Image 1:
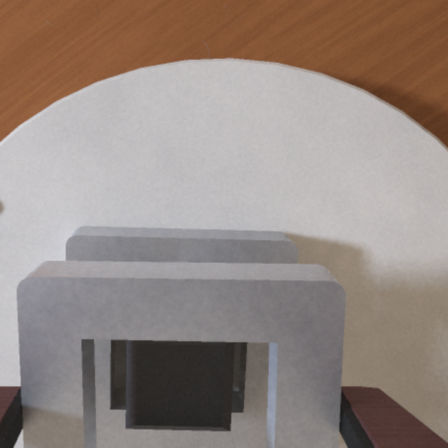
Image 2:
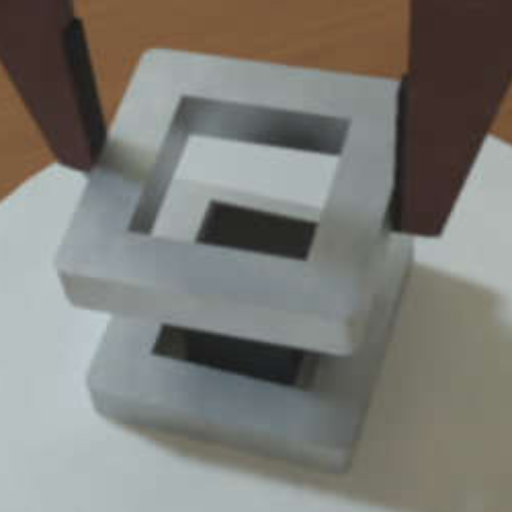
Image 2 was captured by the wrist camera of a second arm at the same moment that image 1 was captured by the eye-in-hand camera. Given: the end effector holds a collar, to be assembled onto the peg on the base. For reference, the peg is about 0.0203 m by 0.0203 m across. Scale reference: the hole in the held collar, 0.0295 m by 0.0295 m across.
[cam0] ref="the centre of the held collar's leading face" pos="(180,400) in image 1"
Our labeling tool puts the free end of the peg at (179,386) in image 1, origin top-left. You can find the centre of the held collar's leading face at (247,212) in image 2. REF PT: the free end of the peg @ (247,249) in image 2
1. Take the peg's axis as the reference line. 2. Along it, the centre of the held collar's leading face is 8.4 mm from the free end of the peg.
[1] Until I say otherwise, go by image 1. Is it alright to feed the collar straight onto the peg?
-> Not yet. Tilt the collar's back end 3° to the right, pivoting on its leading end. Then push it straight on.
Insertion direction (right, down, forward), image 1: [0.00, -0.17, 0.98]
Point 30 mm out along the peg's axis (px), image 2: (235,137)
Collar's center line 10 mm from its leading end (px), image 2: (241,174)
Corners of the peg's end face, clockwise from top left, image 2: (217,203), (306,222), (279,298), (187,277)
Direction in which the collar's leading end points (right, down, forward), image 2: [0.10, 0.54, 0.83]
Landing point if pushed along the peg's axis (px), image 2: (250,242)
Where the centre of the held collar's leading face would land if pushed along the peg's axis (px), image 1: (180,377)
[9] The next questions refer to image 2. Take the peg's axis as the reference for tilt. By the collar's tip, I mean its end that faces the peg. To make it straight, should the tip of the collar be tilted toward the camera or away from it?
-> The tip should be tilted 2° away from the camera.
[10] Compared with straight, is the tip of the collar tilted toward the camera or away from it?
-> The tip is tilted 2° toward the camera.
